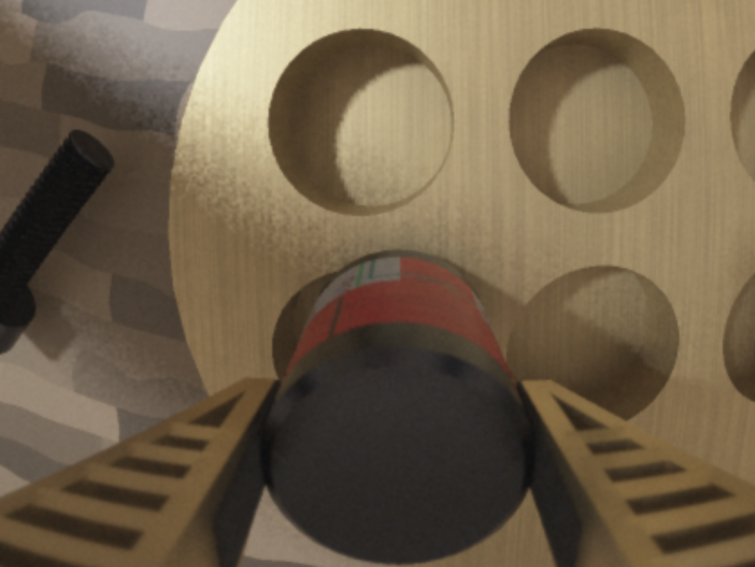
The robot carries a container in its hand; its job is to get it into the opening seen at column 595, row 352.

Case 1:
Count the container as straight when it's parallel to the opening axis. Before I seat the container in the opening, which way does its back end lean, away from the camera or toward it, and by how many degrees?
Away from the camera, by 4.9 degrees.
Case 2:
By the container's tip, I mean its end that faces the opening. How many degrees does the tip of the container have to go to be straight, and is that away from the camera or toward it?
4.9°, away from the camera
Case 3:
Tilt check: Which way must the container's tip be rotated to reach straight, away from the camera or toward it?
The tip must be rotated 4.9° away from the camera.
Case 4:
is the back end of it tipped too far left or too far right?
right
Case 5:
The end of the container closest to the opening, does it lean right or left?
It leans left.
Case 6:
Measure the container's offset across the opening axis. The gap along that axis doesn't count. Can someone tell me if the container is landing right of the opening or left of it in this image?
It's landing left of it.
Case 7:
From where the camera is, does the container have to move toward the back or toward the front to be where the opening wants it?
back
